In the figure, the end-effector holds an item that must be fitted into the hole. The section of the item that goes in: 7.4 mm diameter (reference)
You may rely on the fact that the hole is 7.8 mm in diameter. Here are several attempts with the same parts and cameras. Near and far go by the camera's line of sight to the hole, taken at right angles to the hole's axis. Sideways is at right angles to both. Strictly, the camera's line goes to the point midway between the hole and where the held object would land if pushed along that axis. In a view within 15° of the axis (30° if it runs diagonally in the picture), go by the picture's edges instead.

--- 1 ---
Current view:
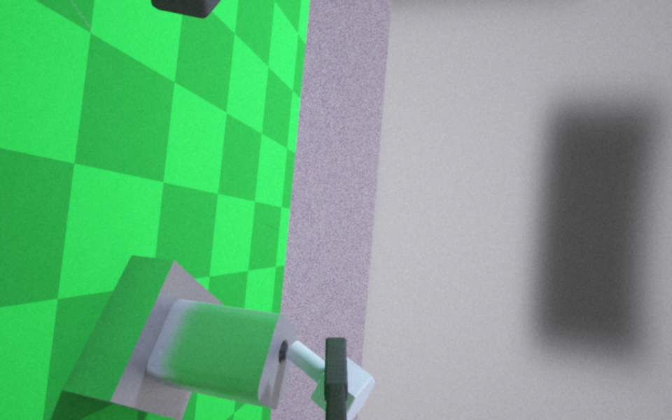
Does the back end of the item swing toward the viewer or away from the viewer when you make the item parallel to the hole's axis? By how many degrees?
4° away

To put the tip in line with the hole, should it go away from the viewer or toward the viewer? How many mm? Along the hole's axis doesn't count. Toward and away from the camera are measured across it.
2 mm toward
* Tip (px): [292, 349]

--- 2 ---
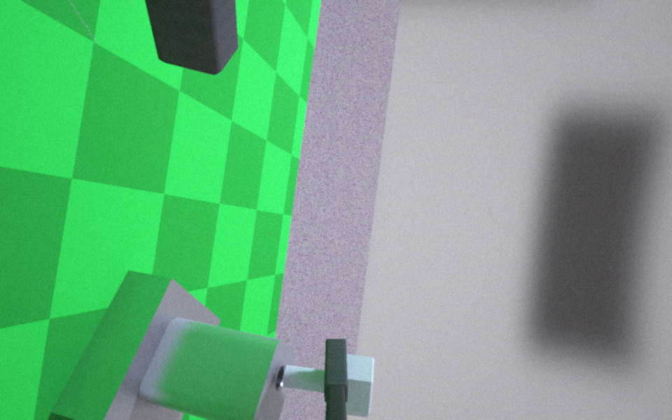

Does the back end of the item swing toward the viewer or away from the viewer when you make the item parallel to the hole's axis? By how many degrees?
9° toward

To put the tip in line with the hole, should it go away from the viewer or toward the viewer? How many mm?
1 mm away
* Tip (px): [285, 376]

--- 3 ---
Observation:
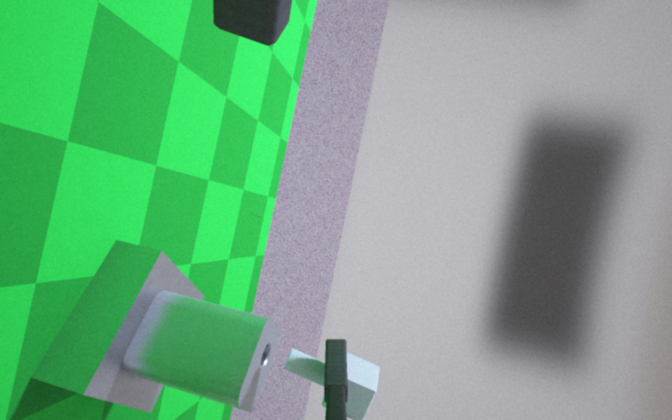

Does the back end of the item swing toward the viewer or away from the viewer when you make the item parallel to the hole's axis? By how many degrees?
16° toward

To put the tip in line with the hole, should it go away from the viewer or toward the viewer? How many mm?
5 mm away
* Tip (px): [287, 358]

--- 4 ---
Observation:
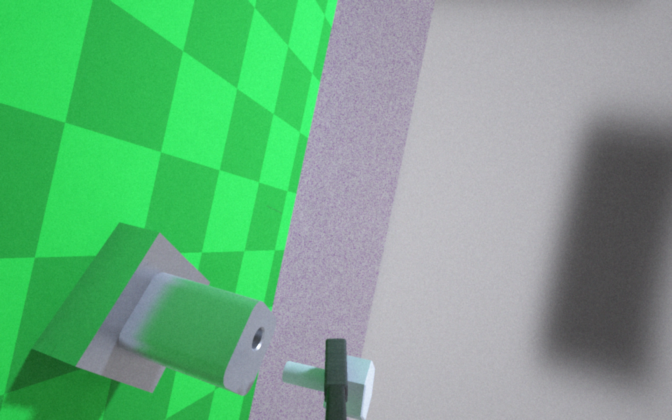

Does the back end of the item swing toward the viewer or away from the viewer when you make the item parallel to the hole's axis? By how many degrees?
1° toward

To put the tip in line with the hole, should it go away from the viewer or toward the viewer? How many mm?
8 mm toward
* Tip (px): [286, 371]

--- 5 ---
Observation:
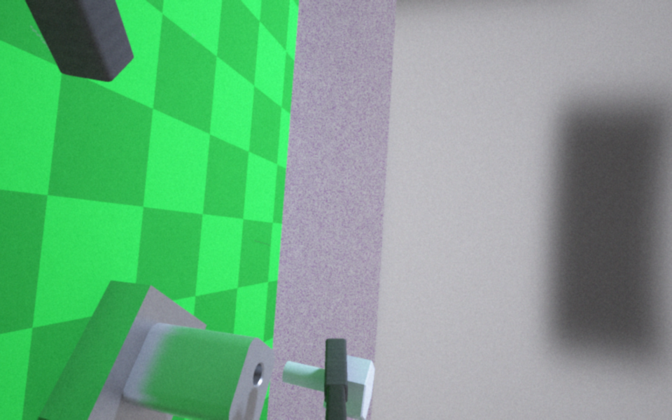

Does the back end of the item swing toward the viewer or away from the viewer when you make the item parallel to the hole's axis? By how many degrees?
3° toward

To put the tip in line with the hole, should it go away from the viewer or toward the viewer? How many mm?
1 mm away
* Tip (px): [286, 371]
